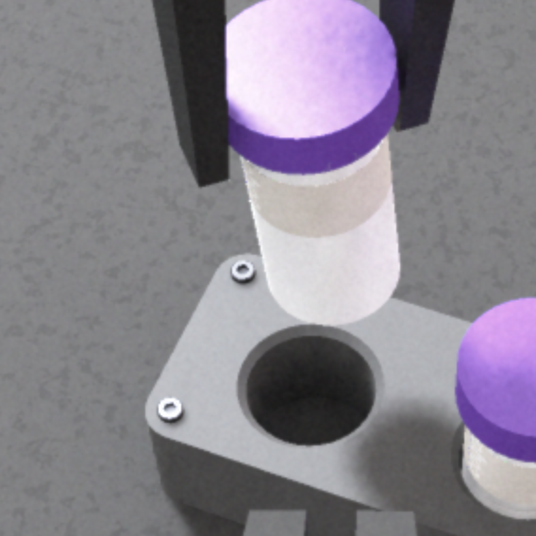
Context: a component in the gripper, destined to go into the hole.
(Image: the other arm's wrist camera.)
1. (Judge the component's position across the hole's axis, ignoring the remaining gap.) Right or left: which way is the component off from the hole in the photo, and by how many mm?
Right, 5.5 mm
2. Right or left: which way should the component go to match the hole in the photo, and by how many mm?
Left, 5.5 mm
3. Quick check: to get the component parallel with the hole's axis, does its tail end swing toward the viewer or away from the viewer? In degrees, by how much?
1° away
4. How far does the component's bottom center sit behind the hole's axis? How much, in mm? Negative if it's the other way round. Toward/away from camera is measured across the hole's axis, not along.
4.5
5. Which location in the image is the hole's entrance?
(310, 385)
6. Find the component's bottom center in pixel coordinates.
(333, 272)
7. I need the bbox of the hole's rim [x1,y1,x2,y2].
[245, 331, 375, 441]
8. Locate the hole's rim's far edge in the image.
(308, 331)
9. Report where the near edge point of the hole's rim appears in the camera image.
(313, 441)
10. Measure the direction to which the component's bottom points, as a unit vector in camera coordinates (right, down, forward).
[0.05, 0.50, 0.86]
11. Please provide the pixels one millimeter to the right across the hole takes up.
5.0
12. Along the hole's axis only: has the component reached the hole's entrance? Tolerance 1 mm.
No
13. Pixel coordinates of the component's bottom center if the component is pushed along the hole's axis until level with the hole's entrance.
(337, 364)
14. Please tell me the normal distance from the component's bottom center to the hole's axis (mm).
7.1
